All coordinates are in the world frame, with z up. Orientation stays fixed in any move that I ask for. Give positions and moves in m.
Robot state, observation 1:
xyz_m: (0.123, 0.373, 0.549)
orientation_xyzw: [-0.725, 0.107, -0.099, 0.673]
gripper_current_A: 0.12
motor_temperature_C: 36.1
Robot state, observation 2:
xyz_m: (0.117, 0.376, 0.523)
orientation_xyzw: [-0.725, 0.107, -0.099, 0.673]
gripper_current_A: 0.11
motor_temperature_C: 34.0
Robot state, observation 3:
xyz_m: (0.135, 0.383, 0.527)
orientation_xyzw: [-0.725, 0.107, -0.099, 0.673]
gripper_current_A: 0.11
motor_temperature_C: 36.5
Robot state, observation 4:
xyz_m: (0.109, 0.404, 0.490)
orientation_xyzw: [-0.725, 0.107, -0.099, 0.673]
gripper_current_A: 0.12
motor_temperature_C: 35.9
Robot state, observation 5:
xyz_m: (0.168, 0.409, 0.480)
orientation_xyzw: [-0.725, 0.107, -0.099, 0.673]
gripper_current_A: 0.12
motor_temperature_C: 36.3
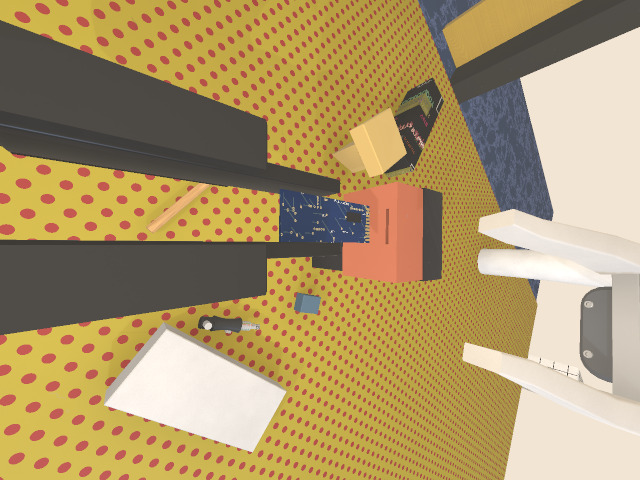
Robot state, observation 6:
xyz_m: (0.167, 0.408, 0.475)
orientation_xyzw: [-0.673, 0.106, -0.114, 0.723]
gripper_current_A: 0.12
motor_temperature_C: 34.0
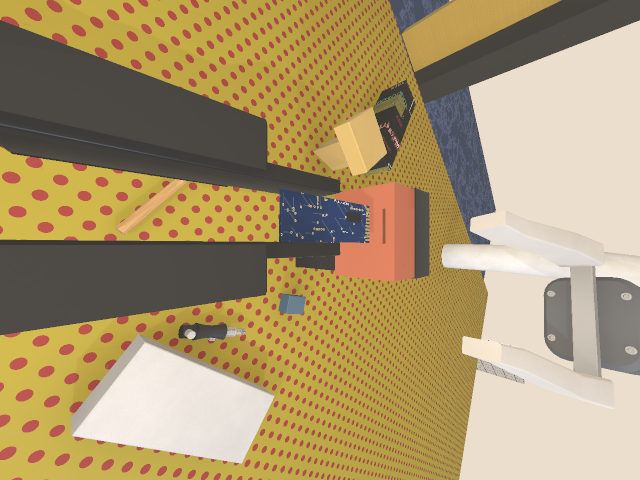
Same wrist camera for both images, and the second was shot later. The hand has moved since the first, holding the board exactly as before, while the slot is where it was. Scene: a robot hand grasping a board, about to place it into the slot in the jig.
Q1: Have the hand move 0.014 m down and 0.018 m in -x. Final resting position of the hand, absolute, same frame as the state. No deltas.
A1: (0.149, 0.408, 0.461)
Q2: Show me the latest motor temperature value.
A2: 34.0 C
